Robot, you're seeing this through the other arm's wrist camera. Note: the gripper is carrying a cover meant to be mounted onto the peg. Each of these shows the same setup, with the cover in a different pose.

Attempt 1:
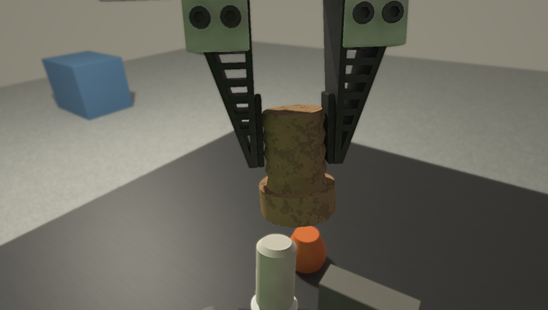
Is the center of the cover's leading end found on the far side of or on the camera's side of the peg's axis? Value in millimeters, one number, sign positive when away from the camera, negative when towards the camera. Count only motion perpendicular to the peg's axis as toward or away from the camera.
-5

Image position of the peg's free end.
(276, 241)

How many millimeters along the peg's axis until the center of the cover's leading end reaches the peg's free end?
17 mm

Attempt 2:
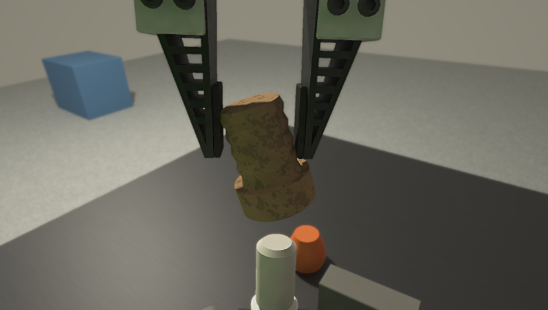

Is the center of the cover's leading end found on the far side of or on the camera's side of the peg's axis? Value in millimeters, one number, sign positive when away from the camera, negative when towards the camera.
-6

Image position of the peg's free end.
(276, 241)

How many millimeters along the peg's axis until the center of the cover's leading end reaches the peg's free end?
21 mm

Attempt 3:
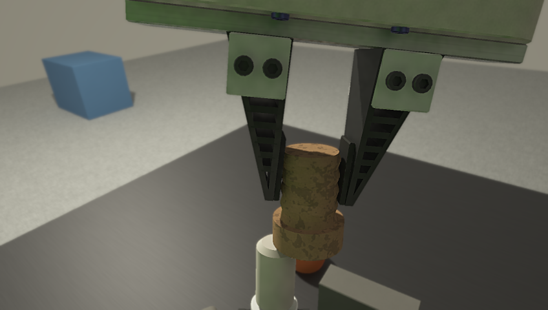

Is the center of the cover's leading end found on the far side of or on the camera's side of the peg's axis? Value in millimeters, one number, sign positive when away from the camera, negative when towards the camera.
-1

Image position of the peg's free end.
(276, 241)

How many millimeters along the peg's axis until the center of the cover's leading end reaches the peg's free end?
2 mm

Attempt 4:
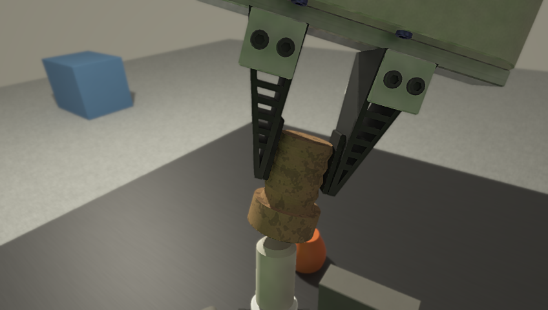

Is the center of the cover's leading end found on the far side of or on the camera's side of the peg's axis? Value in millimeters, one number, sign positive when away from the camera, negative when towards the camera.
2

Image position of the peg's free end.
(276, 241)

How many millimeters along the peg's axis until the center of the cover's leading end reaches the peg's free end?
6 mm

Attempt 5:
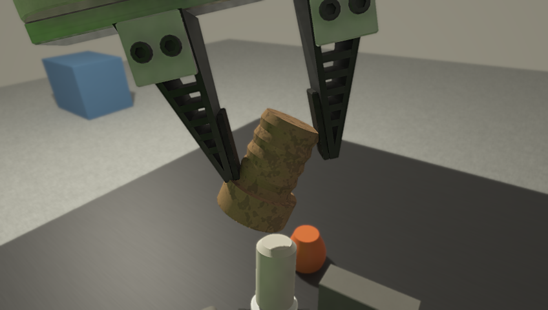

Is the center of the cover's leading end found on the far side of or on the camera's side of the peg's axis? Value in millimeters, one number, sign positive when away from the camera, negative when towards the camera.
-5

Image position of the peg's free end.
(276, 241)

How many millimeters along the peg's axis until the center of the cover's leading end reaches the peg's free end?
15 mm

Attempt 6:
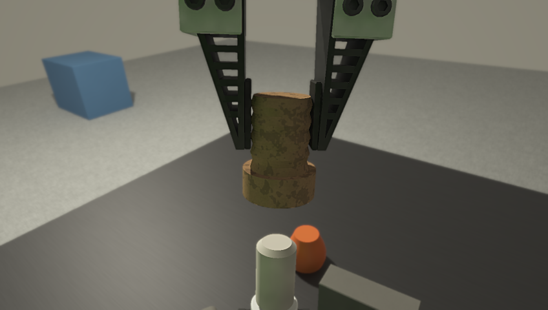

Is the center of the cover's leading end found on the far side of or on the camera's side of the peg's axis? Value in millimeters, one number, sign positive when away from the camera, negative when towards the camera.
0

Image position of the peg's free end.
(276, 241)

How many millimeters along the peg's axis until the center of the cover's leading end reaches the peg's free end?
20 mm

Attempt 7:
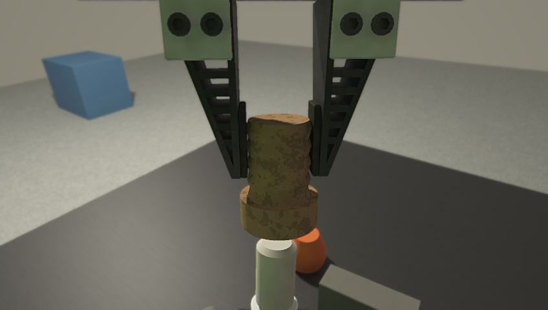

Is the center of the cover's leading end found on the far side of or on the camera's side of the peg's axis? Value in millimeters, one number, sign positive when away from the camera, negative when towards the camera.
-9

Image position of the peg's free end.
(276, 241)

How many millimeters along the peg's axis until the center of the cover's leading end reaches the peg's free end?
14 mm
